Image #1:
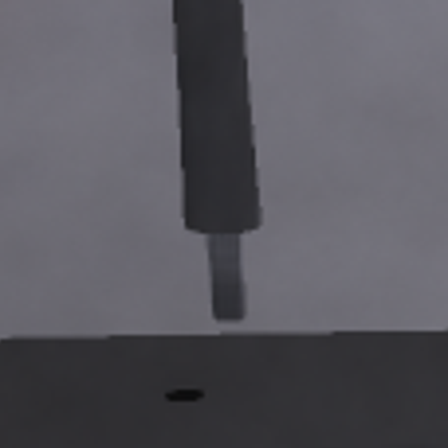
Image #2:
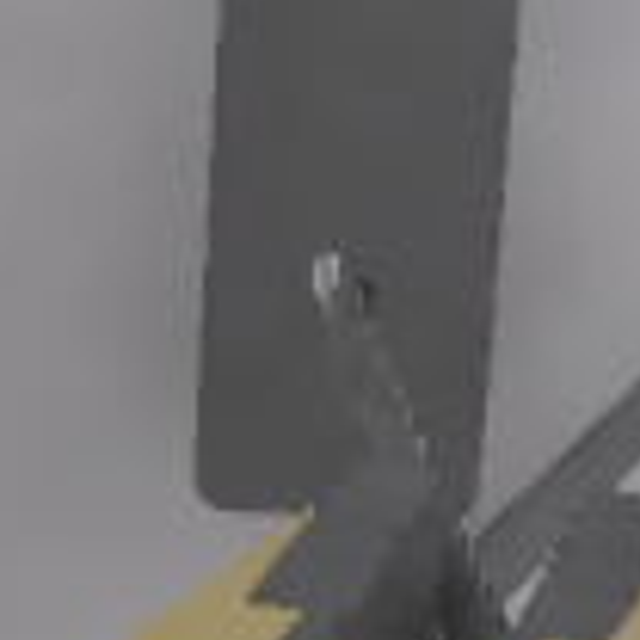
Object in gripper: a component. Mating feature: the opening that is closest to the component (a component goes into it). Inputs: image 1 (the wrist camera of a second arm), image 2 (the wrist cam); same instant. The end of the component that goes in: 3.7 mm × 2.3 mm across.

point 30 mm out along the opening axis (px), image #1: [166, 149]
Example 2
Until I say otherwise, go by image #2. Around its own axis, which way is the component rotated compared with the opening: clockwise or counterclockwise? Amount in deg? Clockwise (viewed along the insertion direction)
Unclear from this view: probably between 22.0° clockwise and 15.0° counterclockwise. A closer look or another angle would help.
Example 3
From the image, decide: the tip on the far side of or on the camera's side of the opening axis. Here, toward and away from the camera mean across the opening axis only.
camera's side
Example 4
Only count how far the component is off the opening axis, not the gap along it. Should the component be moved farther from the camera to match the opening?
Yes
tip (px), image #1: [229, 315]
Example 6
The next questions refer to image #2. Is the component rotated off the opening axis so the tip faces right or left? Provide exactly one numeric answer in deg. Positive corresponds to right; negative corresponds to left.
-12.4
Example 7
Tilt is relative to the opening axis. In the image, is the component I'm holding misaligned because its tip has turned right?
No
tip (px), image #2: [326, 273]
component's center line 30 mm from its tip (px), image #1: [214, 96]
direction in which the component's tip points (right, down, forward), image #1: [-0.12, 0.70, 0.71]
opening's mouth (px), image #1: [184, 394]
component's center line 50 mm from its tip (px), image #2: [413, 485]
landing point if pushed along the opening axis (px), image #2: [335, 245]
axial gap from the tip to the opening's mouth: 9 mm
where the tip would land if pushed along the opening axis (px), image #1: [233, 382]
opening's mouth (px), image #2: [357, 299]
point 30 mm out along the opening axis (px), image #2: [325, 411]
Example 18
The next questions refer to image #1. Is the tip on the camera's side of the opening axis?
no
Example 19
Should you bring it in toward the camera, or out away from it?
In toward the camera
